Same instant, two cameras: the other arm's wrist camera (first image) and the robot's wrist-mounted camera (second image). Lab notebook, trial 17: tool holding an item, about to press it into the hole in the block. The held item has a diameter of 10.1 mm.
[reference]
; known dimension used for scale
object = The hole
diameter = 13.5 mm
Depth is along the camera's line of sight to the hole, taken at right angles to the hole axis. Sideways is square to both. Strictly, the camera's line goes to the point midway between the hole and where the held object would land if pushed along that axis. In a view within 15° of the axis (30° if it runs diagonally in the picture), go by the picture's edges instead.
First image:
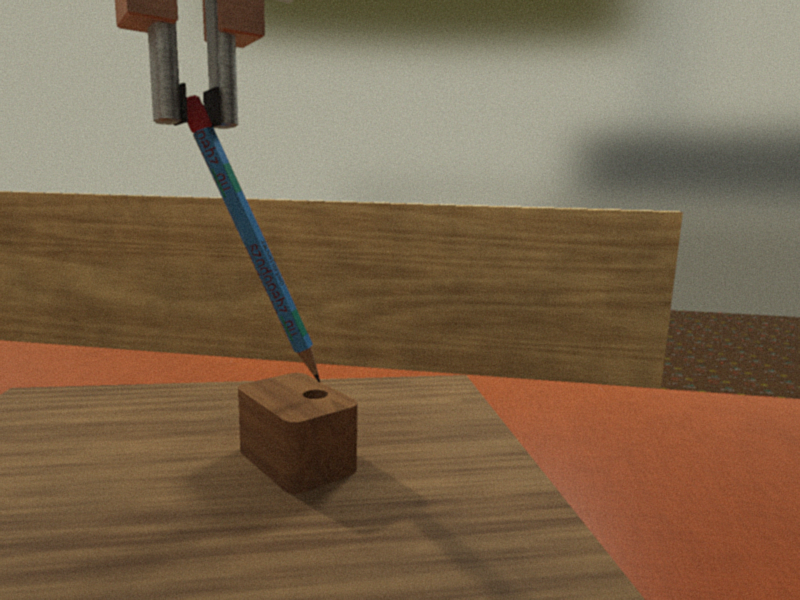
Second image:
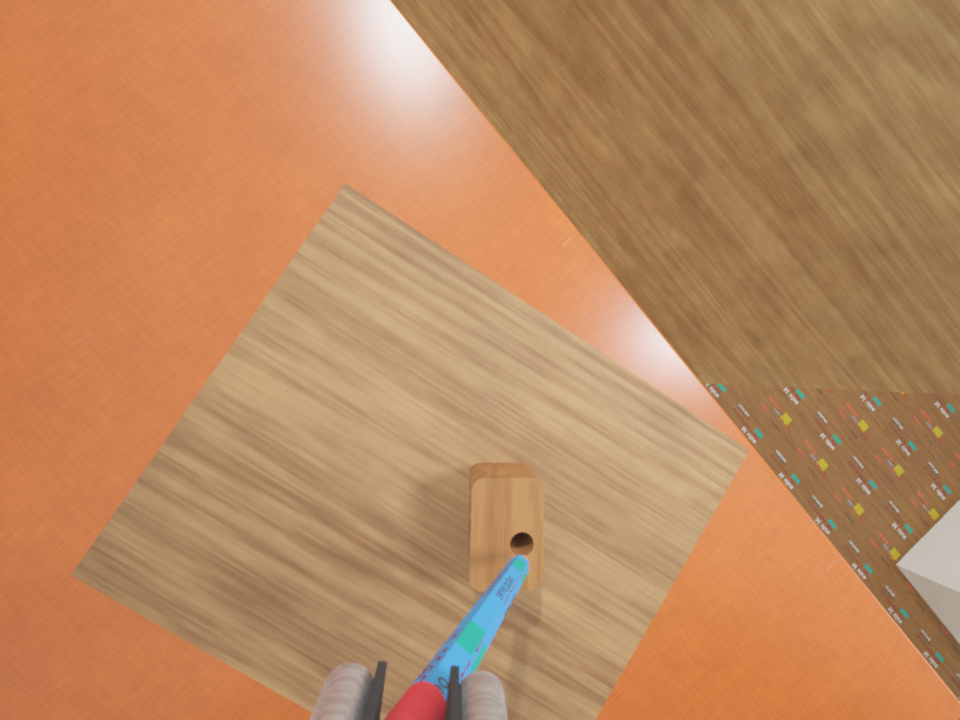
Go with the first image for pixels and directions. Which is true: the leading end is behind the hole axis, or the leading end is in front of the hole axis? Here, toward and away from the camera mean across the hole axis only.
in front
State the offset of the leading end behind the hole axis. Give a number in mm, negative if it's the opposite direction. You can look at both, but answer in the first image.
-2.0
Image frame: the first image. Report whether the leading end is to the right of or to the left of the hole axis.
right
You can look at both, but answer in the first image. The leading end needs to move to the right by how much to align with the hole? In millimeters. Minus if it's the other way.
-2.2
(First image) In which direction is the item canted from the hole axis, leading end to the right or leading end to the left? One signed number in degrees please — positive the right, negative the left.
23
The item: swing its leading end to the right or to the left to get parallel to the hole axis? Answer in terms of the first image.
left
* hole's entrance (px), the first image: (315, 394)
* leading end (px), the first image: (319, 382)
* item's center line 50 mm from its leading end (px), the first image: (279, 295)
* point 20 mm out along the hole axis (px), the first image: (315, 357)
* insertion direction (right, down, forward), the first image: [-0.03, 0.98, 0.20]
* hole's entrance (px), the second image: (521, 544)
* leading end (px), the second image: (525, 555)
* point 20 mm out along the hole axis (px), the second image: (528, 562)
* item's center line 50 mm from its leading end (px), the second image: (507, 583)
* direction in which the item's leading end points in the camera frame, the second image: [0.25, 0.25, 0.94]
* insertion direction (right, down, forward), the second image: [-0.08, 0.03, 1.00]
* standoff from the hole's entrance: 7.4 mm
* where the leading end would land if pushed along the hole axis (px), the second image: (523, 549)
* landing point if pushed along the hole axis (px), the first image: (319, 395)
